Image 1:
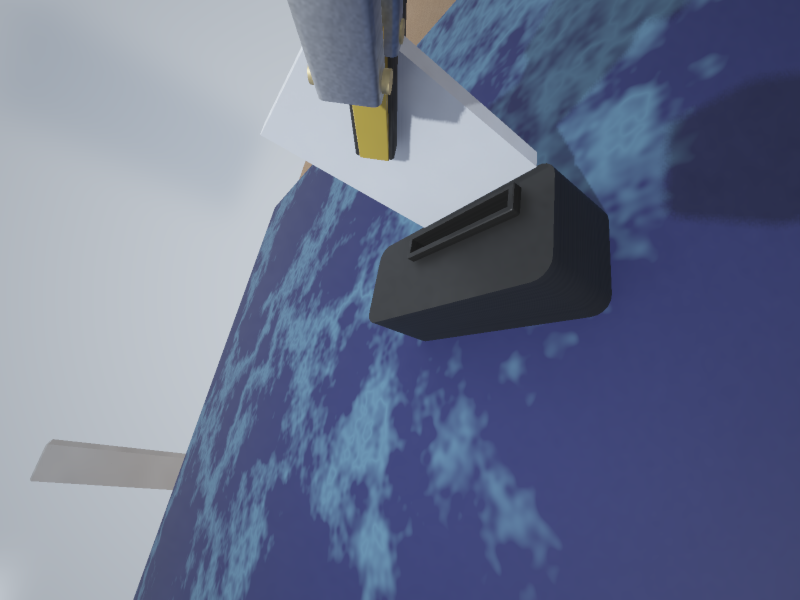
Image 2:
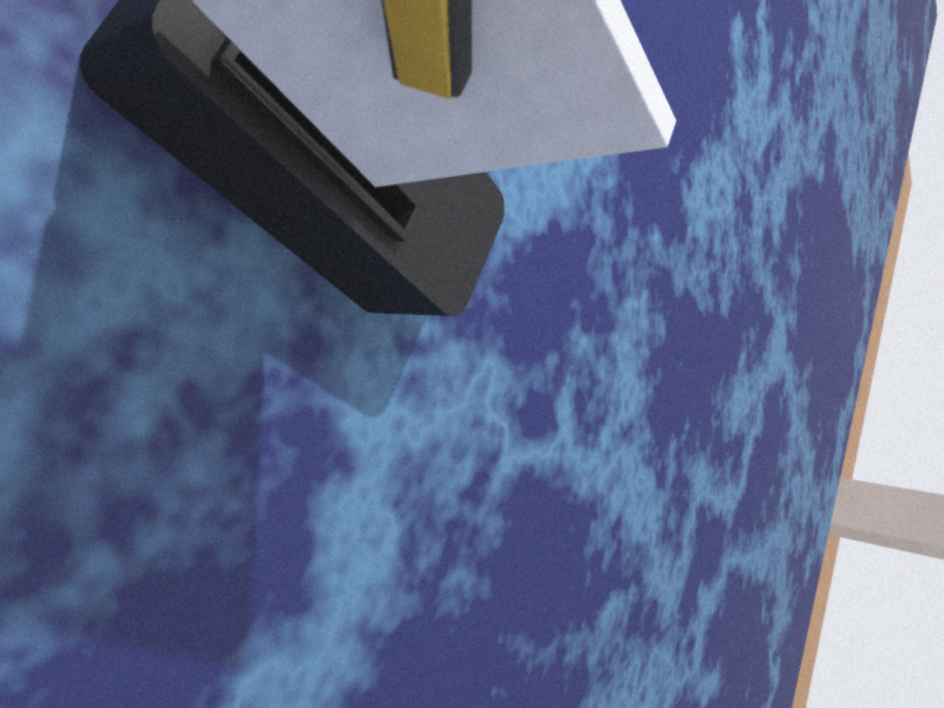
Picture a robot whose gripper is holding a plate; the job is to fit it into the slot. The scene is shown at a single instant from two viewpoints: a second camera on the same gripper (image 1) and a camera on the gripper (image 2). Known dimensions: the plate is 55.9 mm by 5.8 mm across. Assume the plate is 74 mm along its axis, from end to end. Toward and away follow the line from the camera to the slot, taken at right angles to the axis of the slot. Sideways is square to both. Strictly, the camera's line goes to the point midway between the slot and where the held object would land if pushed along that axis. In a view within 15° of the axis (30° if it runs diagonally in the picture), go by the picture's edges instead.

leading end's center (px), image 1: (472, 196)
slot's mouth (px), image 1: (452, 225)
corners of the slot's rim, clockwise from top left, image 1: (412, 239), (508, 188), (506, 206), (409, 253)
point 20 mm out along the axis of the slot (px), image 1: (416, 203)
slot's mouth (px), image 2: (337, 142)
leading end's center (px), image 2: (296, 90)
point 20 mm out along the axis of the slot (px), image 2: (395, 130)
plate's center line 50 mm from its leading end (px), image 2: (476, 35)
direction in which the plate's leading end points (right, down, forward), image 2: [-0.76, -0.07, 0.64]
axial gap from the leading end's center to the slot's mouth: 6.6 mm
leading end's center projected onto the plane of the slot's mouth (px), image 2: (278, 96)
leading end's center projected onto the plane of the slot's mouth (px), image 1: (484, 204)
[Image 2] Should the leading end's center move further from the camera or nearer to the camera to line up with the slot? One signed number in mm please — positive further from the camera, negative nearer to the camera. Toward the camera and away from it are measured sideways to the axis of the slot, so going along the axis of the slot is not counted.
12.4
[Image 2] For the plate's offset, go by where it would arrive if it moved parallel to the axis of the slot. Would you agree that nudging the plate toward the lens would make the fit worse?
Yes
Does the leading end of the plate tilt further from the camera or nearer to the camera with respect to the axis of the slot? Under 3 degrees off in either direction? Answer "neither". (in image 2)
neither
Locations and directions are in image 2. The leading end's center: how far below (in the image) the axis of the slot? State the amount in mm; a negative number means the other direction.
-12.7
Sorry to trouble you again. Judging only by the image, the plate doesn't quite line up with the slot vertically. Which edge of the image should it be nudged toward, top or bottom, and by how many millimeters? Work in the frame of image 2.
Bottom, 12.7 mm
